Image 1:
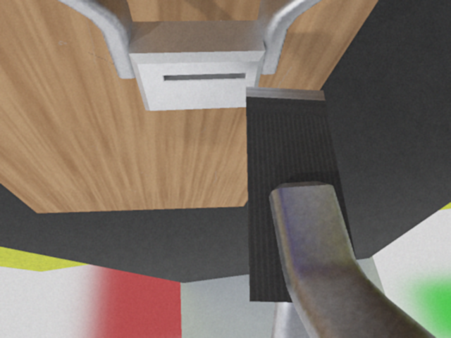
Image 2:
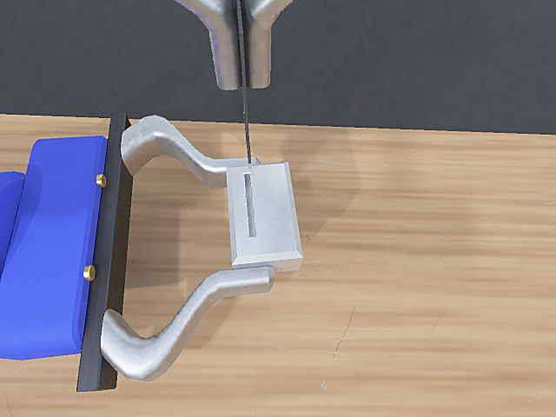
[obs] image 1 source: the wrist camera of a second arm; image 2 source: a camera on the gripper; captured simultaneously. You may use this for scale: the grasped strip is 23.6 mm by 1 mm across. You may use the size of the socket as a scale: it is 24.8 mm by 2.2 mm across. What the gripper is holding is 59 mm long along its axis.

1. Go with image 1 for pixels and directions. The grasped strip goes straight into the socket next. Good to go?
No. Tilt the grasped strip's back end 6° right, pivoting on its tip. Shift the grasped strip 22.7 mm left and 6.9 mm toward the camera. Then push it straight in.
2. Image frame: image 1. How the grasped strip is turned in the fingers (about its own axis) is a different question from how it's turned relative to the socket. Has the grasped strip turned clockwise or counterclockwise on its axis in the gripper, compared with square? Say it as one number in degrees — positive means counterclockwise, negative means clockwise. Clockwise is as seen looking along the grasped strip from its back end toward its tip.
0
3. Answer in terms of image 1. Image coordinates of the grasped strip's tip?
[284, 89]
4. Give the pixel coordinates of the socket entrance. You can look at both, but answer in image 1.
[205, 77]
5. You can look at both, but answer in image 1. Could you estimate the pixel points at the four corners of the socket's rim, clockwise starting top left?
[163, 76], [246, 73], [245, 79], [164, 81]
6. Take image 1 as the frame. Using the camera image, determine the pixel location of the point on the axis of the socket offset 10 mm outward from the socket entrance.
[207, 102]
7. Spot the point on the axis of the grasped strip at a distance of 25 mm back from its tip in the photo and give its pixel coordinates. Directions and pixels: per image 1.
[292, 160]
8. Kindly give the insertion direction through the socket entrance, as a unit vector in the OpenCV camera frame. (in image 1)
[-0.10, -0.88, 0.47]
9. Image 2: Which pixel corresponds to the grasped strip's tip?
[247, 139]
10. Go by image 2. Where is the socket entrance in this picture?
[249, 203]
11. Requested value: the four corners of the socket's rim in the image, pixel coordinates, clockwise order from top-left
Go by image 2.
[244, 173], [249, 173], [256, 236], [249, 236]
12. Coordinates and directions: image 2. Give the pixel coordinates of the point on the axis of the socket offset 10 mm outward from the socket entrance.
[248, 189]
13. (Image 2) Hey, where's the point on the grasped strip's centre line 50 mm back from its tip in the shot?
[239, 24]
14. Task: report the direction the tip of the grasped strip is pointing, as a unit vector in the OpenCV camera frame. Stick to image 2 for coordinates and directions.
[-0.05, 0.34, 0.94]
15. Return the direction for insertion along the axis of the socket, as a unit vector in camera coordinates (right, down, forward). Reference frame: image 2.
[-0.03, 0.45, 0.89]
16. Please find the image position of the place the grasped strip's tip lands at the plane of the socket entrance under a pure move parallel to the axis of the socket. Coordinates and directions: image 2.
[247, 147]
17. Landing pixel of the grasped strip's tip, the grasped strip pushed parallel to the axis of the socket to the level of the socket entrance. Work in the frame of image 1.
[281, 78]
